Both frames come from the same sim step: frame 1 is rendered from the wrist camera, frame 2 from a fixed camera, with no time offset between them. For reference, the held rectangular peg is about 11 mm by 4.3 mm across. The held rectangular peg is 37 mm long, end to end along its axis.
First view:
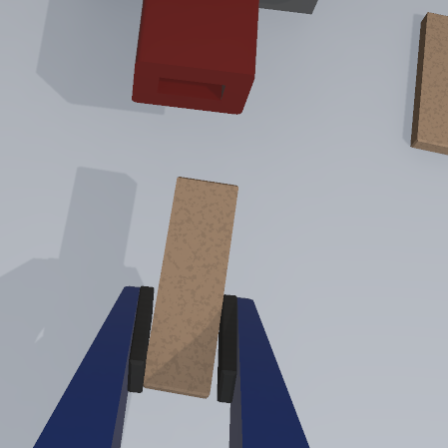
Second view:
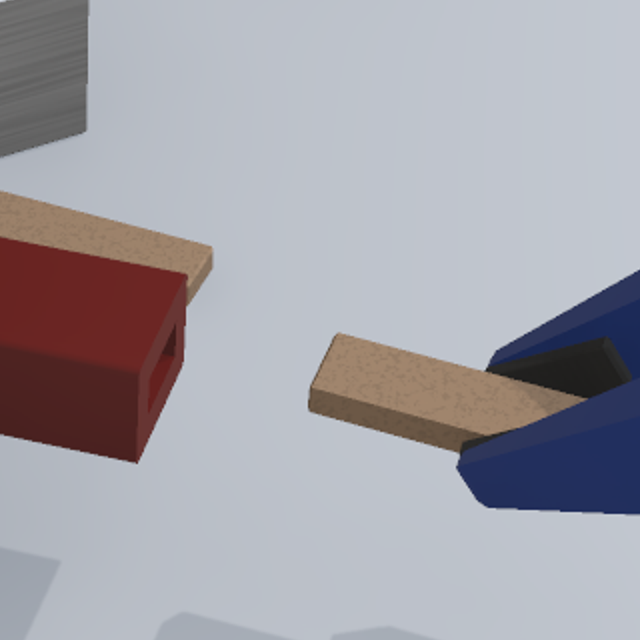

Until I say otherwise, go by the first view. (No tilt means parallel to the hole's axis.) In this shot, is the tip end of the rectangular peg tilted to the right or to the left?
It's tilted to the right.
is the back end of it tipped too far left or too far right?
left
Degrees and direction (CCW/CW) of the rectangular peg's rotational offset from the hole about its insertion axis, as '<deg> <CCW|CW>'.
4 CCW
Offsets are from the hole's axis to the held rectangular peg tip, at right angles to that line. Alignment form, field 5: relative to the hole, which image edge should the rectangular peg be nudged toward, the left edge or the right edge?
Left edge
